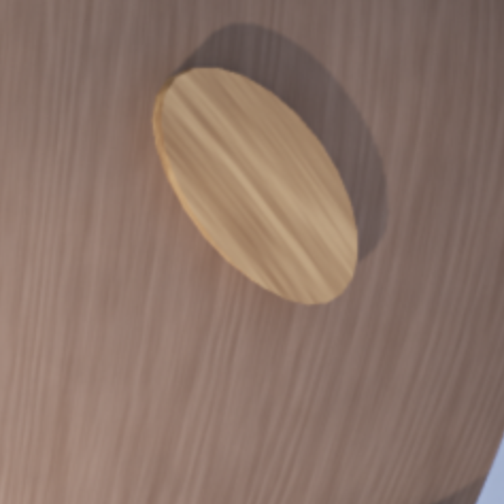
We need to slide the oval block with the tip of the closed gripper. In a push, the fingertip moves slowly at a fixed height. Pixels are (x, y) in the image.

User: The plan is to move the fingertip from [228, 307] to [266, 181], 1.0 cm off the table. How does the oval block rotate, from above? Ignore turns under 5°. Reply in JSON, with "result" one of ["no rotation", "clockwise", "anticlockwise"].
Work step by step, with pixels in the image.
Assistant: In the image, it goes mostly up.
The center of mass is at [262, 189].
The push's line passes through the center of mass.
Pushing up, through the center of mass, slides it with almost no turn.
Answer: {"result": "no rotation"}
